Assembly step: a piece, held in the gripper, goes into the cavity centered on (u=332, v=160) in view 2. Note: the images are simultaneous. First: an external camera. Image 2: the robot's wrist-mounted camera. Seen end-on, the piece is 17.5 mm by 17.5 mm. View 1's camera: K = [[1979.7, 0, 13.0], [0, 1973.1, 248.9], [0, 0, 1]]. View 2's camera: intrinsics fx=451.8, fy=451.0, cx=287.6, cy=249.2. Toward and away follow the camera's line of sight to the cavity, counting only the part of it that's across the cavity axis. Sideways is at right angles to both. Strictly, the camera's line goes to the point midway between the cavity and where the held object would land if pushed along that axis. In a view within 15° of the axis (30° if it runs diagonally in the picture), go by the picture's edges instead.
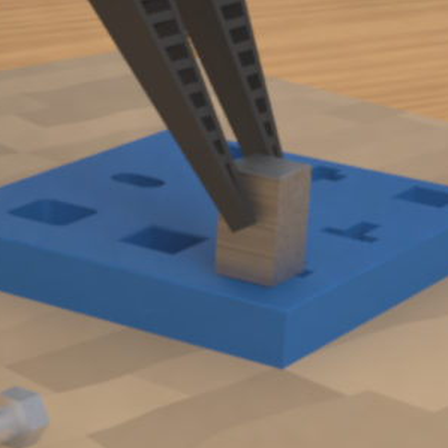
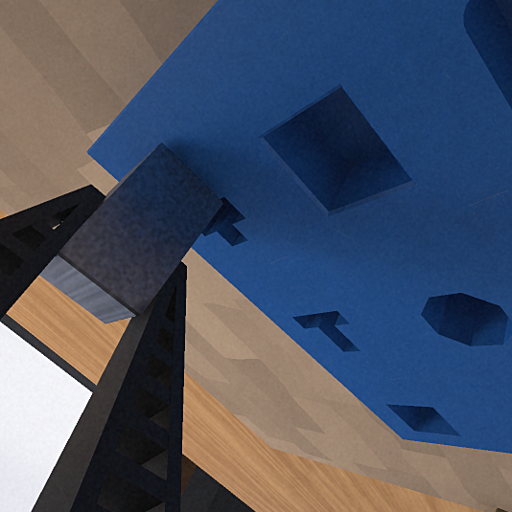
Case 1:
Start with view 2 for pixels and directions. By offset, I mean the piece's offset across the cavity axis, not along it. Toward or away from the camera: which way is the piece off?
Away from the camera
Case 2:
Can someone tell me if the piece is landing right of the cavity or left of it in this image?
It's landing left of it.
